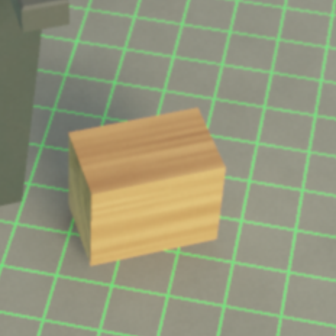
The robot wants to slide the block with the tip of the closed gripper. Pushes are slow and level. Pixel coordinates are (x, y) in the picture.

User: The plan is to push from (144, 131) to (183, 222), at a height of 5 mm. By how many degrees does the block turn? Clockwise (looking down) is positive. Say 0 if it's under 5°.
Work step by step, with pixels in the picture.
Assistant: In the picture, it goes mostly down.
The center of mass is at (144, 186). Projected to the push's height, it's at (142, 210).
The push's line passes right of the center of mass.
Pushing down, right of the center of mass, turns it clockwise.
Answer: 58
